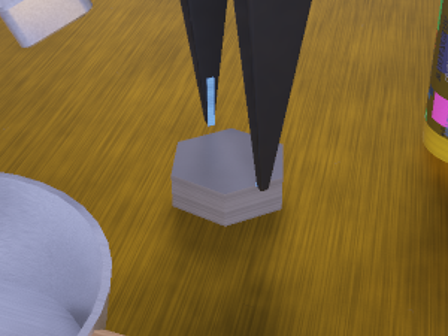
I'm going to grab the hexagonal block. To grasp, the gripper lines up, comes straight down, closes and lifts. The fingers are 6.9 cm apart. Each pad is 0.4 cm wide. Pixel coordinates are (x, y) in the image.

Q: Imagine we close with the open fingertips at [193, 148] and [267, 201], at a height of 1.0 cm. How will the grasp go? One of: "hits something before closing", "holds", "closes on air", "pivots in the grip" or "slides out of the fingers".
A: holds
